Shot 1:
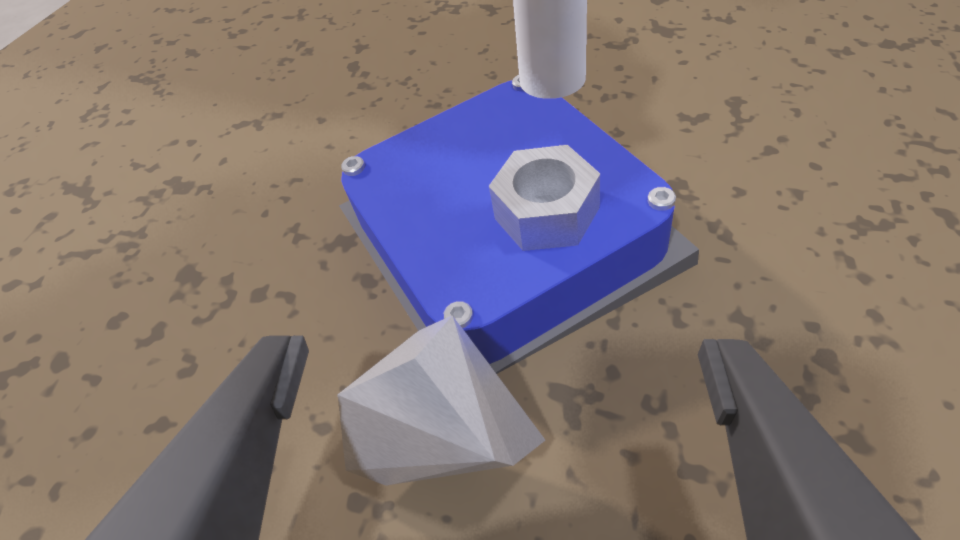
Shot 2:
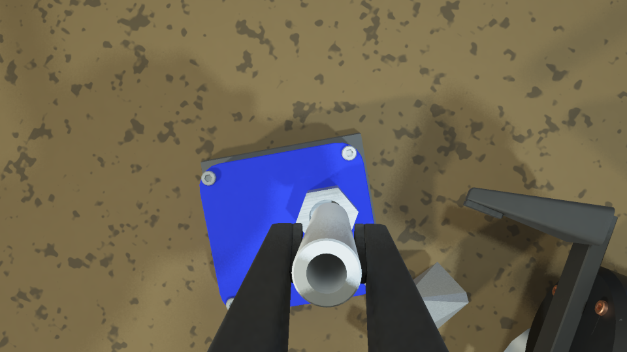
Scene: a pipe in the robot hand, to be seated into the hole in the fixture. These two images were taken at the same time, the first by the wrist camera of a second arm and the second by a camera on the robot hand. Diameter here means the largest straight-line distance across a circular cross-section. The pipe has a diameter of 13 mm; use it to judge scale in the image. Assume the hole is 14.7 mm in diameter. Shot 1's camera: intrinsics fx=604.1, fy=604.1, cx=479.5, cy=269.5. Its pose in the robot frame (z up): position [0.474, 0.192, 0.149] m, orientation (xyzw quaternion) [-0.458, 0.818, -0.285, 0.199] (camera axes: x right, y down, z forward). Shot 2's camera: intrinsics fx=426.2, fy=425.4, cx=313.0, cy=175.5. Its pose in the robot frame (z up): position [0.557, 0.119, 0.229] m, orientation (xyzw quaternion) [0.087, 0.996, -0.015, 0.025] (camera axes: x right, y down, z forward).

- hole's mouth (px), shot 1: (543, 179)
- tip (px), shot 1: (552, 78)
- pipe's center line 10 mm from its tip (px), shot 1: (551, 32)
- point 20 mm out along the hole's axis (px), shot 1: (537, 110)
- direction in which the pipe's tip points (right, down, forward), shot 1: [0.12, 0.63, 0.77]
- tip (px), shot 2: (330, 221)
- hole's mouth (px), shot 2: (327, 217)
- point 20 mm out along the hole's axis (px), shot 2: (326, 226)
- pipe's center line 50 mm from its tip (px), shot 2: (328, 251)
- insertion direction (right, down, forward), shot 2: [0.04, -0.07, 1.00]
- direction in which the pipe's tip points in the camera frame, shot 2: [0.05, -0.03, 1.00]
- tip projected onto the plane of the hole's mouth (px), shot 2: (329, 209)
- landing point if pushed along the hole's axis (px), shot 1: (558, 178)

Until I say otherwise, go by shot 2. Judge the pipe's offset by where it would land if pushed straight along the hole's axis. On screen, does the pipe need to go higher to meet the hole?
No

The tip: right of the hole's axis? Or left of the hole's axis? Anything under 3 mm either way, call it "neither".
neither

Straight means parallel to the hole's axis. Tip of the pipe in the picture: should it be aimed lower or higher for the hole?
higher

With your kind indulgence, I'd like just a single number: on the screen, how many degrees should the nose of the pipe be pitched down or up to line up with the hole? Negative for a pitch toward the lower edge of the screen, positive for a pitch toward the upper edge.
+2°

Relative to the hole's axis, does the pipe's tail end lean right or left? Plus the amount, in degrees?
left, 1°
